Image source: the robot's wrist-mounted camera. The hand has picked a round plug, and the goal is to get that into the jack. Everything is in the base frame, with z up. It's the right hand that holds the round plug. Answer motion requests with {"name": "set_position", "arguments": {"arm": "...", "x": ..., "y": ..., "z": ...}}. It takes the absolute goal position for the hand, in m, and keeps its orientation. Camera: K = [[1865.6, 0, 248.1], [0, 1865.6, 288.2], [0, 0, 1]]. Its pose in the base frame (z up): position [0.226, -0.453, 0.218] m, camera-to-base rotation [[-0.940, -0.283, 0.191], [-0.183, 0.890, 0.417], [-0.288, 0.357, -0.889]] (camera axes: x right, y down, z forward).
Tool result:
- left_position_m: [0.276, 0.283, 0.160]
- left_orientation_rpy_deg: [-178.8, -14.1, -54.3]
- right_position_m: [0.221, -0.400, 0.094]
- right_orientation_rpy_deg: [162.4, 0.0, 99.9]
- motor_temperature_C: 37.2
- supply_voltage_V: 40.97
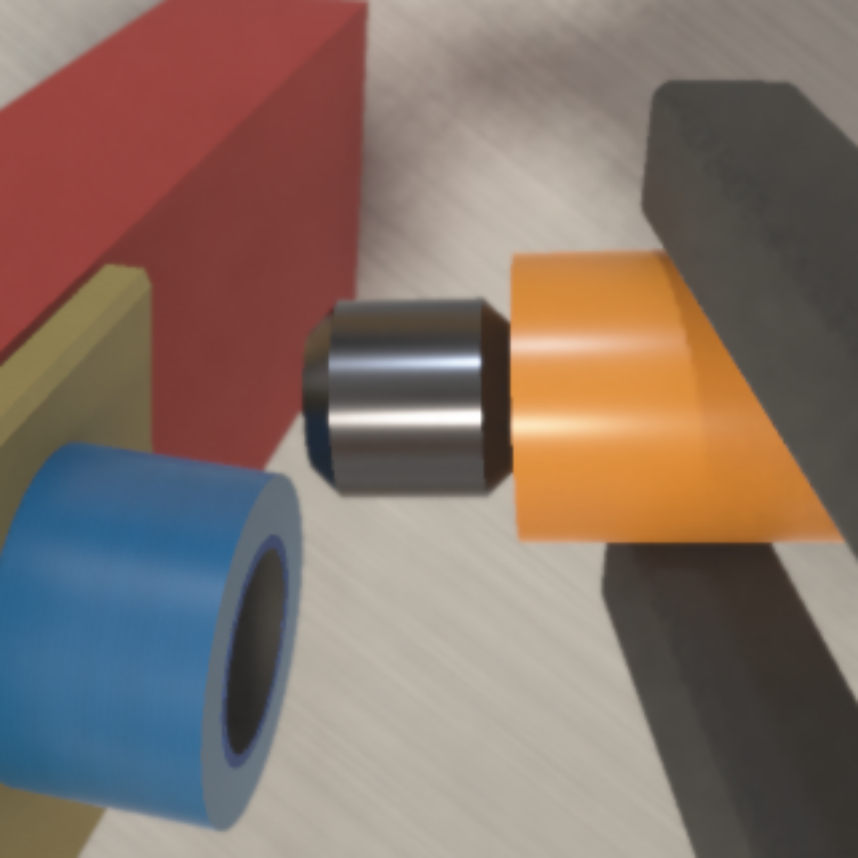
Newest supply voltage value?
40.97 V

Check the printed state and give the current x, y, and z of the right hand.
[0.221, -0.400, 0.094]
